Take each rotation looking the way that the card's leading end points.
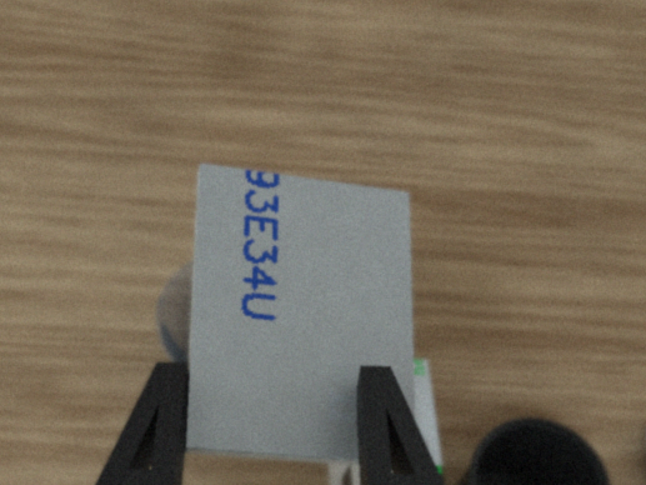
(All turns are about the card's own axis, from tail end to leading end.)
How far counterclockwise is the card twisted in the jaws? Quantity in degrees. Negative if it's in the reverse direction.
-12
